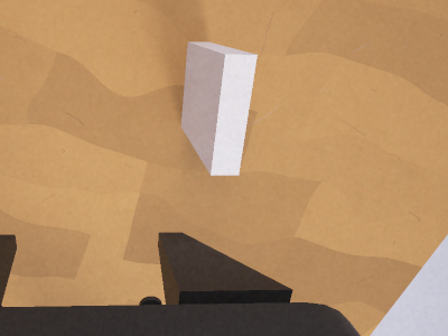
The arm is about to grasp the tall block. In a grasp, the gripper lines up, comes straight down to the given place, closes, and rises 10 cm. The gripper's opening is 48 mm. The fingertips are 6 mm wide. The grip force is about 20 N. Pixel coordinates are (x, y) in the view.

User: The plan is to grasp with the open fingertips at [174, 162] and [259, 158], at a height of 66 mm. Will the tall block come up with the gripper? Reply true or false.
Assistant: true
